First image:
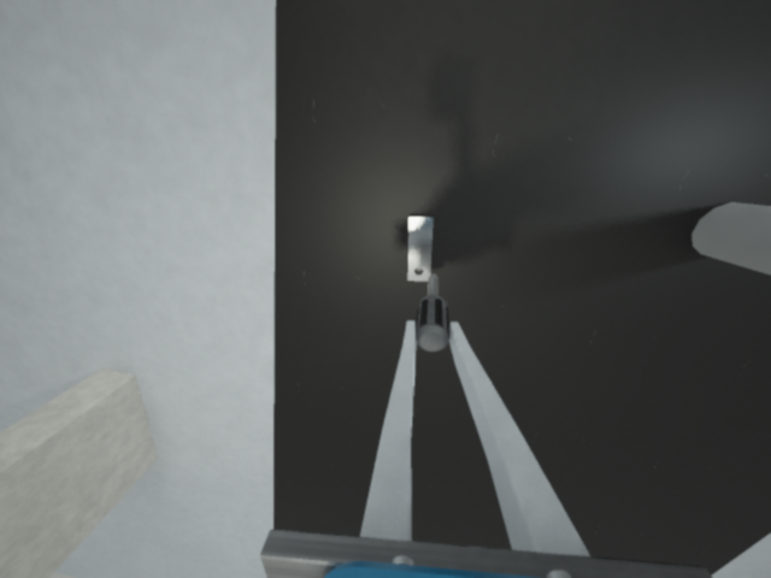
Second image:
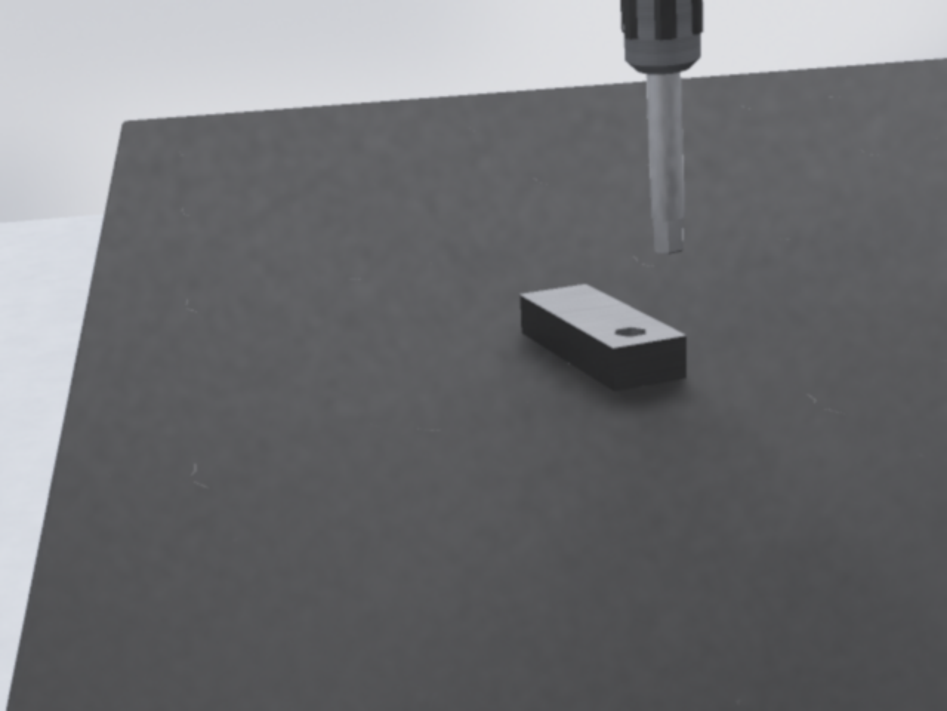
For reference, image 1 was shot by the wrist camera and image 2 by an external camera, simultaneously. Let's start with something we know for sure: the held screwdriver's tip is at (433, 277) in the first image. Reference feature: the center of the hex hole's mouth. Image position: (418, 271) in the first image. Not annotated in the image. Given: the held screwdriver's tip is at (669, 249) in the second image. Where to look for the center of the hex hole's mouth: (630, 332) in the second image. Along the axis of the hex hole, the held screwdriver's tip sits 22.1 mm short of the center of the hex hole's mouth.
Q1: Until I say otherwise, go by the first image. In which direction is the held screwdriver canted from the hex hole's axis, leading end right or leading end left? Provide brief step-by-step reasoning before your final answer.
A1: Leading end at (433, 277)
50 mm back along its center line: (432, 303)
If it were straight, that would be at (436, 300)
The difference has a component of 4.0 px left
At about 1.28 px/mm, that's 4.0 / 1.28 = 3.1 mm
Its rear end leans asin(3.1 / 50) = 4° that way, so its leading end points right
Answer: right
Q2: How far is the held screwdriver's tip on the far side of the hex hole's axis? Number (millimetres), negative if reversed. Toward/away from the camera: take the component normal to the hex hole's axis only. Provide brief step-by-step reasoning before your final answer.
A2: The first image: leading end at (433, 277), hex hole at (418, 271)
The second image: leading end at (669, 249), hex hole at (630, 332)
Let g be the gap along the axis, d the offset away from the first image's camera, and s the offset to the right in the first image
s ≈ 13.9 mm
In the first image it looks 6.3 mm out along the axis: 0.33 g + 0.94 d - 0.07 s = 6.3
In the second image it looks 23.4 mm out along the axis: 0.96 g - 0.24 d + 0.16 s = 23.4
Solving: g = 22.1 mm, d = 0.0 mm
Answer: 0.0
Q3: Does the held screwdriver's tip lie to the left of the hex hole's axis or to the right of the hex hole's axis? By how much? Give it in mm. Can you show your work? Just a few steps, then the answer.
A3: Leading end at (433, 277), hex hole at (418, 271)
Gap along the axis ≈ 22.1 mm
Pushed straight in, it lands at (432, 269)
Its miss has a component of 13.6 px right
Scale that way ≈ 0.98 px/mm
Offset = 13.6 / 0.98 = 13.9 mm
Answer: right, 13.9 mm
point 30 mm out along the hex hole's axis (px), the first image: (418, 281)
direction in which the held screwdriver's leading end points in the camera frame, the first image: [0.16, -0.45, 0.88]
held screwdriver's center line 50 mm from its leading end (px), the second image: (663, 76)
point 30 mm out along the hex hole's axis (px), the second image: (628, 229)
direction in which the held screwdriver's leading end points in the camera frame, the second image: [0.08, 0.92, 0.38]
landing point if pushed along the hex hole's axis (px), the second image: (670, 323)
